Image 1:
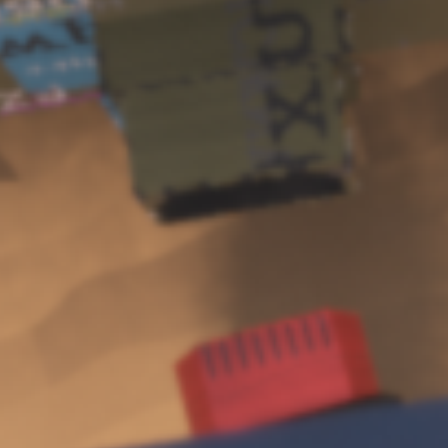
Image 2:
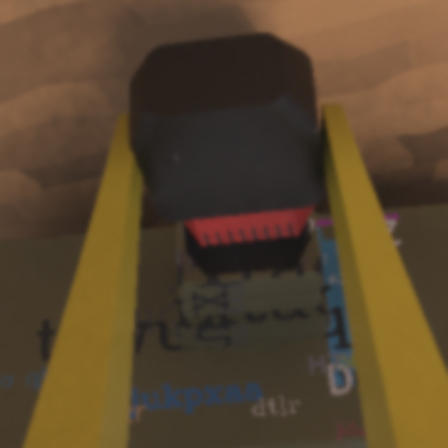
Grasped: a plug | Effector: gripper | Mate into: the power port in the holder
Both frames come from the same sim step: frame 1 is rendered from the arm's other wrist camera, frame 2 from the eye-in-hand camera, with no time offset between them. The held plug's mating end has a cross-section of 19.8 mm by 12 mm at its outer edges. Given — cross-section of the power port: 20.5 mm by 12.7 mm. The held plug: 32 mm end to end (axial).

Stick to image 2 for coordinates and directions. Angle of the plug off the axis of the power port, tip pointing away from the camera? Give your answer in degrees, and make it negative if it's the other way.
5

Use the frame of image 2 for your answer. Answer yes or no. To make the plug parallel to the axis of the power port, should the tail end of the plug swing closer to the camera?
No

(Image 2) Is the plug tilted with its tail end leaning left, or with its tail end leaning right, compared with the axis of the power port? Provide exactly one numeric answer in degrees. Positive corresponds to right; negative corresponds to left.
-6

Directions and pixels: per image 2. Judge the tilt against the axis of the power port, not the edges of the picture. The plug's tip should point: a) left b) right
a

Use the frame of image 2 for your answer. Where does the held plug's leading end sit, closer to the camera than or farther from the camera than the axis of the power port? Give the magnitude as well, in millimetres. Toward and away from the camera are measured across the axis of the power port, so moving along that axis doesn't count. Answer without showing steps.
4.7 mm closer

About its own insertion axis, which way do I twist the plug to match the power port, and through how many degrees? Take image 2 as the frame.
Counterclockwise, through 2 degrees.

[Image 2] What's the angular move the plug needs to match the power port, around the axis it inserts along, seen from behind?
2 degrees counterclockwise
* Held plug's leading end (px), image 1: (266, 340)
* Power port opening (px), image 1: (249, 195)
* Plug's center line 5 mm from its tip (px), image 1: (278, 386)
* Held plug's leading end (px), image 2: (248, 204)
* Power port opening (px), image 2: (247, 237)
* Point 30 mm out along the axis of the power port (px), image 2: (243, 121)
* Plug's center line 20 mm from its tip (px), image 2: (228, 129)
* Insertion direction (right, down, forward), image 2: [0.04, 0.63, 0.78]
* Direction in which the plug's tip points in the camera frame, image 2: [0.15, 0.55, 0.82]
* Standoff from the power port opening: 16.6 mm
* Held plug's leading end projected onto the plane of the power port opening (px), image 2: (249, 263)
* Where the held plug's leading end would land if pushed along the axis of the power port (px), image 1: (243, 185)

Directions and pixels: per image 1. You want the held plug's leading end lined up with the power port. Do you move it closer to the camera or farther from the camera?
Farther

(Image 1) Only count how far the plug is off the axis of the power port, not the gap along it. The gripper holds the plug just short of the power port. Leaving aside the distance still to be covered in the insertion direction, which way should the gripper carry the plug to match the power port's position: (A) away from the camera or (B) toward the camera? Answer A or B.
A

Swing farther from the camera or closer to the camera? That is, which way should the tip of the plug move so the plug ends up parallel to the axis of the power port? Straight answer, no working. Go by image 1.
Closer

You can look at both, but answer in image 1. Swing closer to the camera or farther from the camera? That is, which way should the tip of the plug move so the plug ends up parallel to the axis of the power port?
Closer
